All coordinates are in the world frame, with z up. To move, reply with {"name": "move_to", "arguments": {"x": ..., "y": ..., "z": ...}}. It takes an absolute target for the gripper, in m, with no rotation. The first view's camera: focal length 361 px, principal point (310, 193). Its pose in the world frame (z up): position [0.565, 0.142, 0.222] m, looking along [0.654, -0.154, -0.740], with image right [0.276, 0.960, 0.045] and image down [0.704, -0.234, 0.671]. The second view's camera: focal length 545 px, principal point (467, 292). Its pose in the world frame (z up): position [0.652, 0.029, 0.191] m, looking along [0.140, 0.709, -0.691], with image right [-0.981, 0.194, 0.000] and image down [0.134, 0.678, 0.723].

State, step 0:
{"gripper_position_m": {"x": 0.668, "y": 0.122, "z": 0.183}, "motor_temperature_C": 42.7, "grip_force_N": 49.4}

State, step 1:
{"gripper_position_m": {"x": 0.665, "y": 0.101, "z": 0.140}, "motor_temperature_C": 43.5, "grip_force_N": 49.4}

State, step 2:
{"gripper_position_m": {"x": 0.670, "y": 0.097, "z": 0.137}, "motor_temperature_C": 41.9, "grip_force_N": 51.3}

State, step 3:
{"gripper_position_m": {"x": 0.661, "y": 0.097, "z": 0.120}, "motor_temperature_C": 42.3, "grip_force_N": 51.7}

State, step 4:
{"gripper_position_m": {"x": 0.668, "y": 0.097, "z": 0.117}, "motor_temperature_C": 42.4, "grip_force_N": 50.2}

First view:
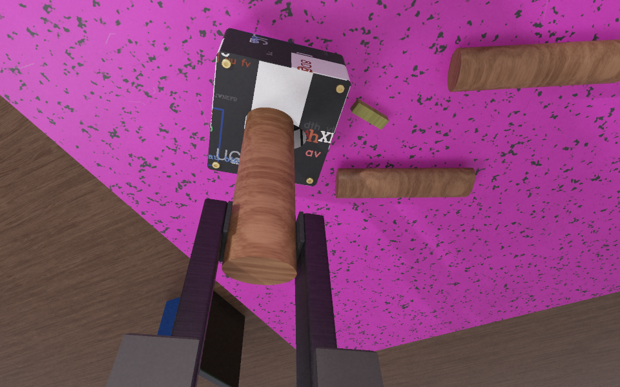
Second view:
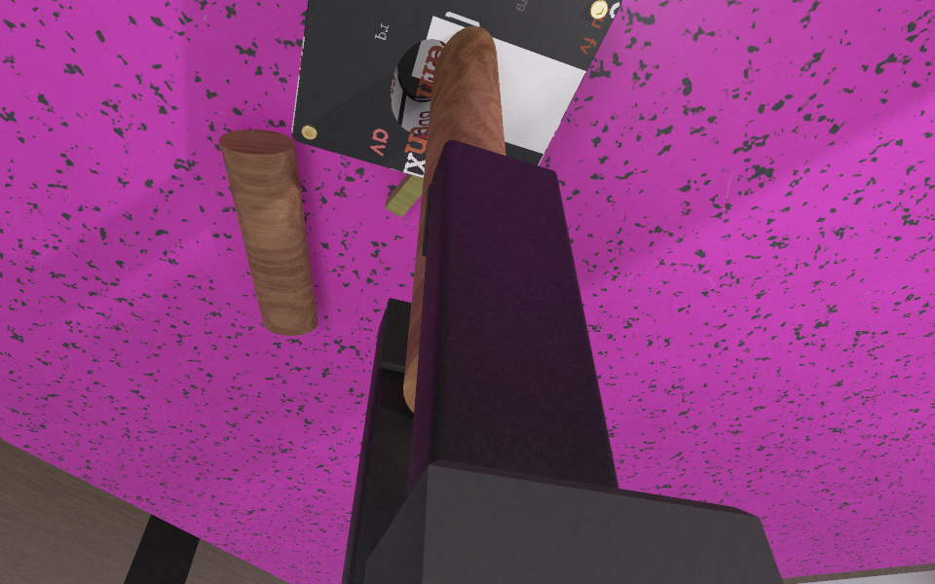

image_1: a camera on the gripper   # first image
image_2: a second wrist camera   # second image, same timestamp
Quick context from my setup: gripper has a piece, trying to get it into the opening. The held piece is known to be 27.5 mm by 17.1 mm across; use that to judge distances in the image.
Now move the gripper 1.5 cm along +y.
{"name": "move_to", "arguments": {"x": 0.668, "y": 0.112, "z": 0.117}}
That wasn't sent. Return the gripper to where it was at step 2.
{"name": "move_to", "arguments": {"x": 0.670, "y": 0.097, "z": 0.137}}
